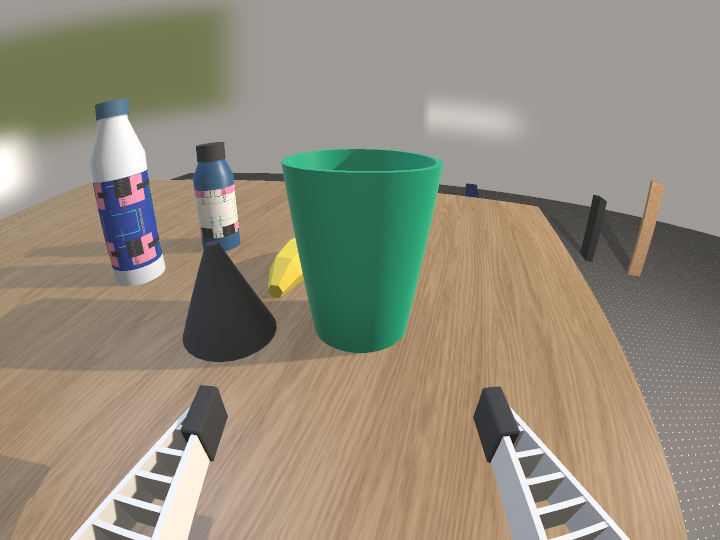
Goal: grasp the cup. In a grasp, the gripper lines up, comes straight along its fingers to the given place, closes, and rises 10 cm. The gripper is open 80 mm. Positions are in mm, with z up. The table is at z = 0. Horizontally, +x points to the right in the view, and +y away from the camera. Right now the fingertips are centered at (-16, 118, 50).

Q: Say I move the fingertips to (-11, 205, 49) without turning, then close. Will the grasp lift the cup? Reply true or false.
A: false

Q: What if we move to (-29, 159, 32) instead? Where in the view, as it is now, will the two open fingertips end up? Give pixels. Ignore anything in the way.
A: (232, 357) and (415, 360)

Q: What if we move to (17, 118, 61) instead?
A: (323, 384) and (573, 370)
